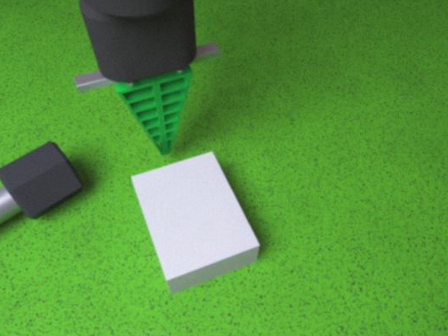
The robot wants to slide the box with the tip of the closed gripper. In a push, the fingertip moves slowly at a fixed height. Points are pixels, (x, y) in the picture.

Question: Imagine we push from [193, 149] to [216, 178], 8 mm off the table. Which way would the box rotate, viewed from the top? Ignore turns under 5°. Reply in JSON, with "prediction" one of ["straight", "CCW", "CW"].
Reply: {"prediction": "CW"}
